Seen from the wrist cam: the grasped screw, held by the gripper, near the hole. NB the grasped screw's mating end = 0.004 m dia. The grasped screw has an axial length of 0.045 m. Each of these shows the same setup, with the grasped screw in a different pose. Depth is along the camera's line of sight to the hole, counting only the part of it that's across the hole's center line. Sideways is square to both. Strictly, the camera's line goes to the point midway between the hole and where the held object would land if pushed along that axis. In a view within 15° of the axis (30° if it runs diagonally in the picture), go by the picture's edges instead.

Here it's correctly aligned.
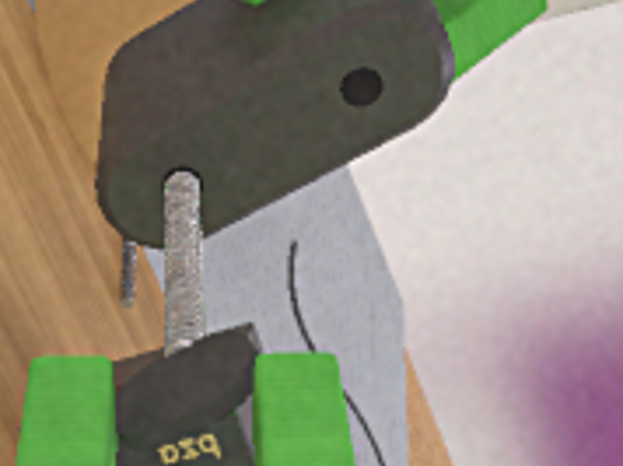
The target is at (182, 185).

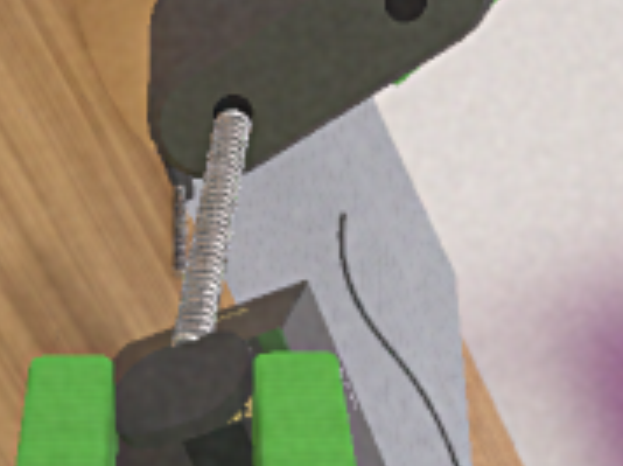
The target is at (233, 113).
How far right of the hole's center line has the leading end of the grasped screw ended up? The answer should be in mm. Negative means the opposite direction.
0

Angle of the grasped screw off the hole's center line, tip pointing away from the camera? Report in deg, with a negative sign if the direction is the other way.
-12

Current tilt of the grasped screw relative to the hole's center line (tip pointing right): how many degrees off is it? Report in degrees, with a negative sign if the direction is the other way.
10

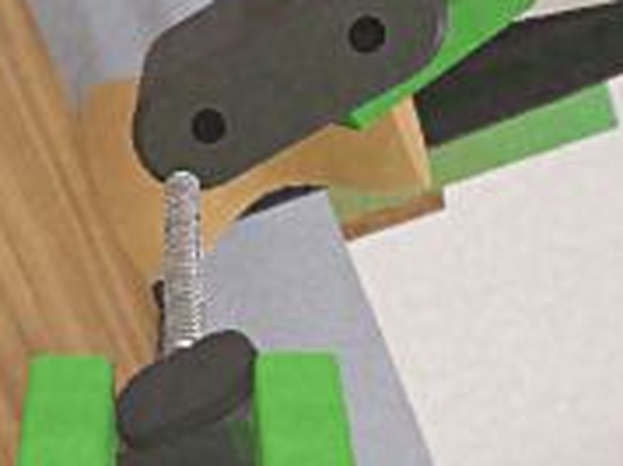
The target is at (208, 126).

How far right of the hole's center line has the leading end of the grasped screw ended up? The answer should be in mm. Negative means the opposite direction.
-3

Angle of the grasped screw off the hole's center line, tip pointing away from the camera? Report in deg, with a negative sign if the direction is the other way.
-9

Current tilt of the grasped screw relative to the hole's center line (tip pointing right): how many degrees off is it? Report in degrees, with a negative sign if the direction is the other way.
-2

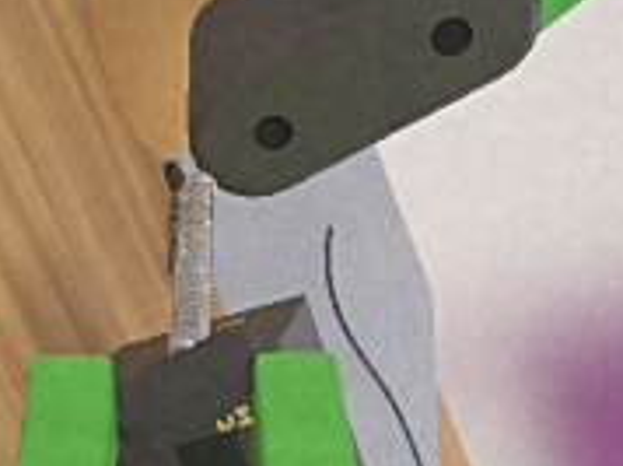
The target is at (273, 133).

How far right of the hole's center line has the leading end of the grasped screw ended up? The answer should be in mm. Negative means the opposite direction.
-9

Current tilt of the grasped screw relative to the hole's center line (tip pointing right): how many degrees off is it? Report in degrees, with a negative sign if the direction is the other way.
2

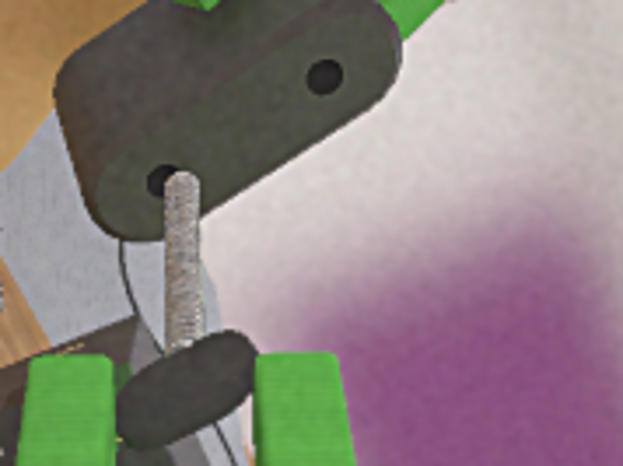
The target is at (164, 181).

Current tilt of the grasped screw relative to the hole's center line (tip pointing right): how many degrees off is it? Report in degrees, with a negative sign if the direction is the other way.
10

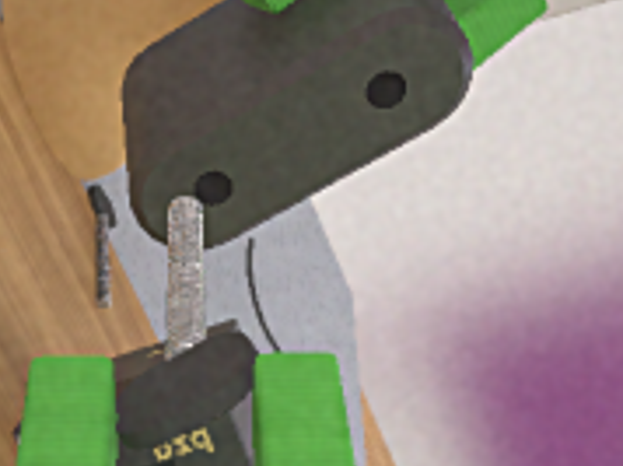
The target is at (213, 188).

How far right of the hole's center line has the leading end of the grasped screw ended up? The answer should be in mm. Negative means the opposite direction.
-4

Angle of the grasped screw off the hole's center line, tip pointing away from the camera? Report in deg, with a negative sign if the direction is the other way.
5

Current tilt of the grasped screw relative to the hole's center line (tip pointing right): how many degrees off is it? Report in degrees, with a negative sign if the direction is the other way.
3
